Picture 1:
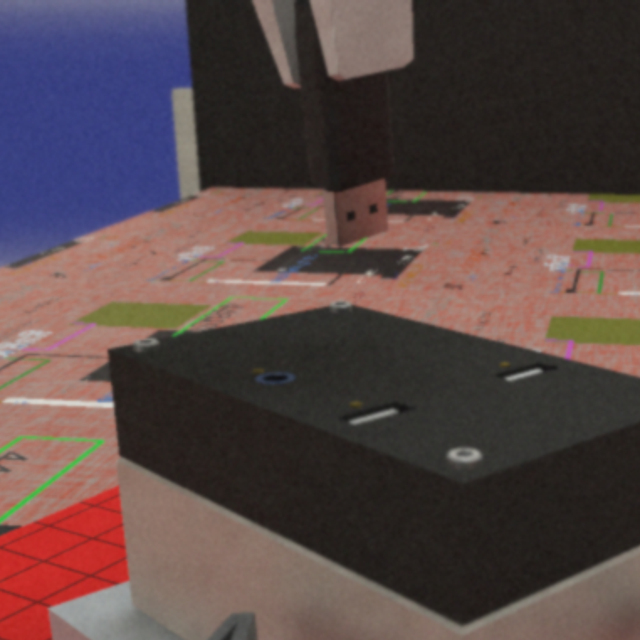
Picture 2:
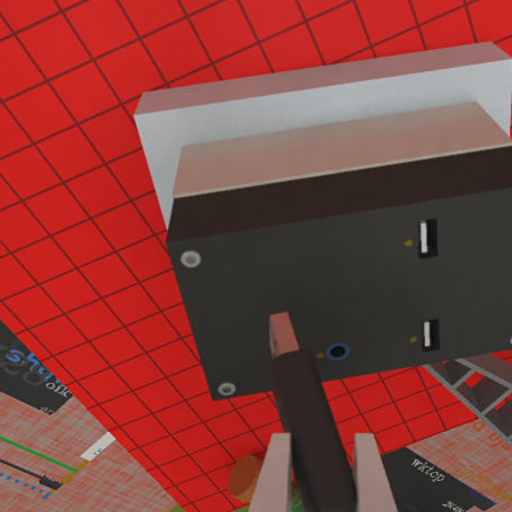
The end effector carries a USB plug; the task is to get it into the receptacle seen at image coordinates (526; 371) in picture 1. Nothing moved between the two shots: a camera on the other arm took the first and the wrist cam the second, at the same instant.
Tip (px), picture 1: (358,235)
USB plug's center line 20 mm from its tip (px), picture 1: (349,137)
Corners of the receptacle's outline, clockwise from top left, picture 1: (491,375), (539,362), (560,368), (512,381)
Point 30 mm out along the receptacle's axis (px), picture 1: (530,205)
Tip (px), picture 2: (278,328)
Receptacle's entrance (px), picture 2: (427,239)
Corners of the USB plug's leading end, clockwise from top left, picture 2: (269,314), (287,310), (287,341), (269,345)
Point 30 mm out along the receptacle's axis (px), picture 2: (463,314)
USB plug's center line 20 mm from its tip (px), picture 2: (300,401)
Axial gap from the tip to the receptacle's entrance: 20.1 mm
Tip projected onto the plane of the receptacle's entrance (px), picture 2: (274,276)
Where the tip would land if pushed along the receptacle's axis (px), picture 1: (361,334)
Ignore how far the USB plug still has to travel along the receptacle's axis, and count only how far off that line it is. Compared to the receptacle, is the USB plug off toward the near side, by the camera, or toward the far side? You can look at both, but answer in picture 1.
Toward the far side, 28.5 mm.
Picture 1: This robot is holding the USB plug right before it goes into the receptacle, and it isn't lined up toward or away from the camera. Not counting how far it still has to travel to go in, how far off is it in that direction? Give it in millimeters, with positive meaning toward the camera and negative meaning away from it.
-28.5 mm
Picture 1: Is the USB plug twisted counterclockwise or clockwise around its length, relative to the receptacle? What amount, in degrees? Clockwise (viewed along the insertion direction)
7° clockwise
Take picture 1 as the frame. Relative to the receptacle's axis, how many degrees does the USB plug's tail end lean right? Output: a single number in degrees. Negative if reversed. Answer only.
-2
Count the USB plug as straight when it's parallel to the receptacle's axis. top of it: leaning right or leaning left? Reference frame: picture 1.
left
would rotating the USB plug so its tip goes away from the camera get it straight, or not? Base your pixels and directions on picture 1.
no
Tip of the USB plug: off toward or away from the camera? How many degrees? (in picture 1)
Away, 15°
